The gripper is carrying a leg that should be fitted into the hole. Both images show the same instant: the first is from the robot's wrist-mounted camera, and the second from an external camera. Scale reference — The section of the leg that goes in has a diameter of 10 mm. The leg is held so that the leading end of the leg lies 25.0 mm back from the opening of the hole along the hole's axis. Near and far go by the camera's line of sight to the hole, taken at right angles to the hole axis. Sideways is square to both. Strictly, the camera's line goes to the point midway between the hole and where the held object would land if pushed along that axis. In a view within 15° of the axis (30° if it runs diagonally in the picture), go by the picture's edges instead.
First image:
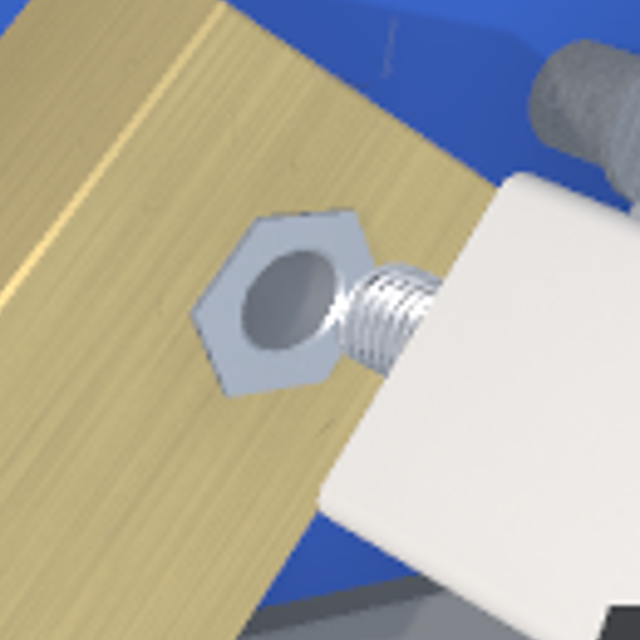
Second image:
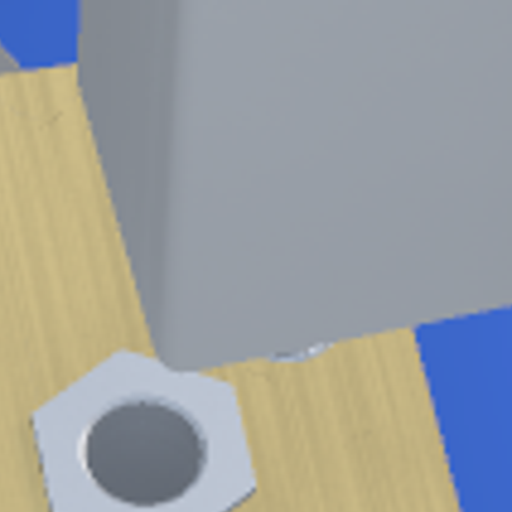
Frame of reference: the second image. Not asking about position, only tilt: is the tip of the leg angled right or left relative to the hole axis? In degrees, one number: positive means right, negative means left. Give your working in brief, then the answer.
Tip at (286, 316)
30 mm back along its center line: (306, 123)
If it were straight, that would be at (318, 120)
The difference has a component of 12.3 px left
At about 12.72 px/mm, that's 12.3 / 12.72 = 1.0 mm
Its rear end leans asin(1.0 / 30) = 2° that way, so its tip points right
=> 2
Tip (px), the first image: (381, 311)
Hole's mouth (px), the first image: (293, 302)
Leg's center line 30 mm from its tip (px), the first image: (594, 416)
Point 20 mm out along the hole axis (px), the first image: (407, 360)
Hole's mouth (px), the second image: (143, 450)
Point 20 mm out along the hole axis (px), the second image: (156, 338)
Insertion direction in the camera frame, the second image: [0.02, 0.45, 0.89]
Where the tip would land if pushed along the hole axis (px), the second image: (262, 457)
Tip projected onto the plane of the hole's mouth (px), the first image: (236, 239)
